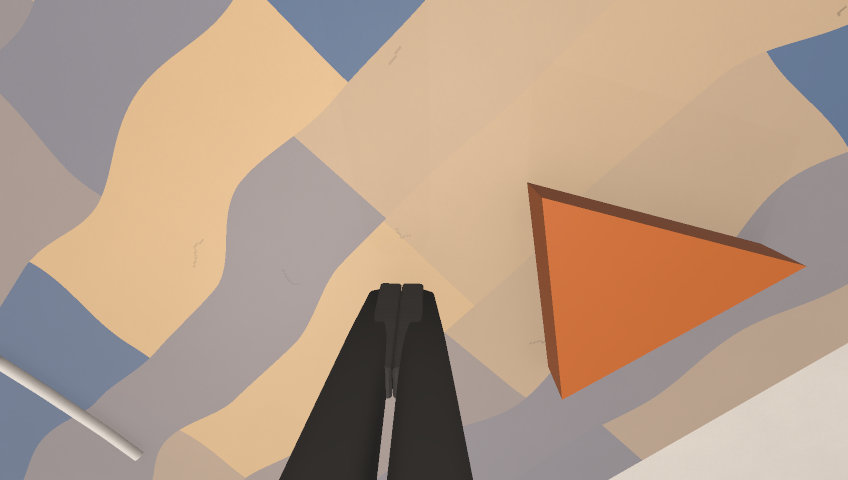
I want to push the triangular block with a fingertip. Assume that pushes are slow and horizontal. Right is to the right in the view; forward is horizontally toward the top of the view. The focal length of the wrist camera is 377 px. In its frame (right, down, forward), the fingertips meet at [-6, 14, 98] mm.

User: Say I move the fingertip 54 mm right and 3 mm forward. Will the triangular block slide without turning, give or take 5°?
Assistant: Yes

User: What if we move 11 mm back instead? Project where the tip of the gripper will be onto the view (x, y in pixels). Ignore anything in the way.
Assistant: [403, 330]
